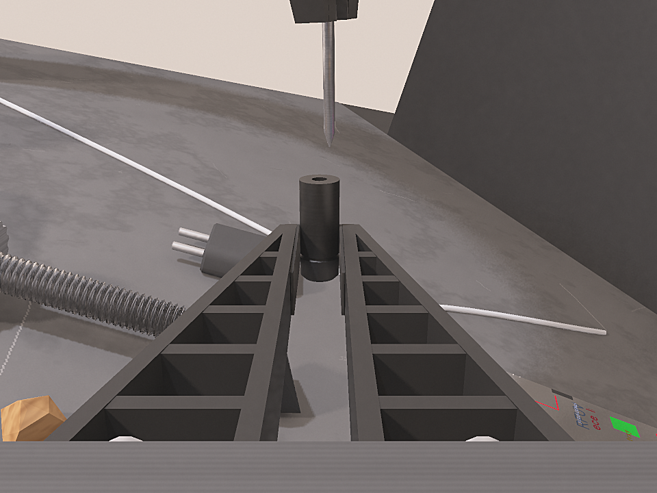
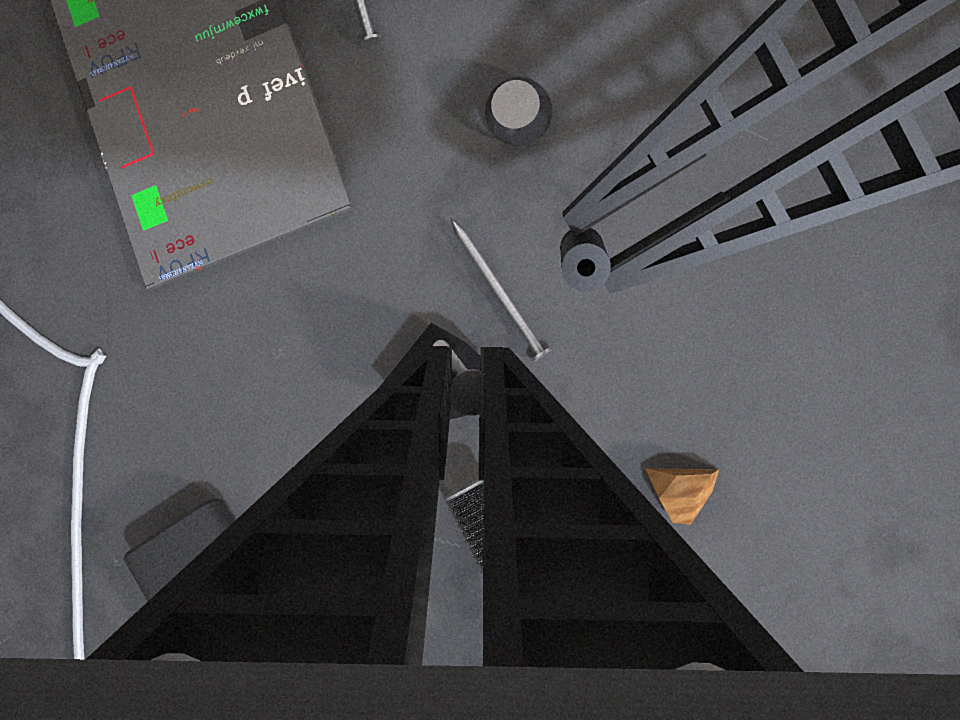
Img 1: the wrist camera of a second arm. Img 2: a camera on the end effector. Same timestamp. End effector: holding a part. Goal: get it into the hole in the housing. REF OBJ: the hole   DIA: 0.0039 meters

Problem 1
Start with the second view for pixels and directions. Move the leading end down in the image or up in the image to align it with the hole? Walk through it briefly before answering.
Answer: Leading end at (438, 344), hole at (586, 267)
Gap along the axis ≈ 1.3 mm
Pushed straight in, it lands at (438, 342)
Its miss has a component of 77.4 px down in the image
Scale that way ≈ 4.52 px/mm
Offset = 77.4 / 4.52 = 17.1 mm
Answer: Up

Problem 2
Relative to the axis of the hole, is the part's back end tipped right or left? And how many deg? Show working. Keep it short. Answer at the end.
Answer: Leading end at (438, 344)
50 mm back along its center line: (468, 387)
If it were straight, that would be at (405, 423)
The difference has a component of 62.3 px right
At about 5.95 px/mm, that's 62.3 / 5.95 = 10.5 mm
Its back end leans asin(10.5 / 50) = 12° that way, so its leading end points left
Answer: 12° right

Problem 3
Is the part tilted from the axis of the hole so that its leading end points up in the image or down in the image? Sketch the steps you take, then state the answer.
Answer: Leading end at (438, 344)
50 mm back along its center line: (468, 387)
If it were straight, that would be at (405, 423)
The difference has a component of 33.9 px up in the image
At about 5.66 px/mm, that's 33.9 / 5.66 = 6.0 mm
Its back end leans asin(6.0 / 50) = 7° that way, so its leading end points down in the image
Answer: Down
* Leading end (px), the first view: (329, 147)
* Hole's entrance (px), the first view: (319, 179)
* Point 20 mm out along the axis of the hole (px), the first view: (319, 99)
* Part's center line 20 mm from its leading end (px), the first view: (328, 83)
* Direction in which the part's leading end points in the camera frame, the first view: [0.01, 0.83, 0.55]
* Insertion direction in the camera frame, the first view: [0.00, 0.94, 0.34]
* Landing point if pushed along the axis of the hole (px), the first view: (329, 151)
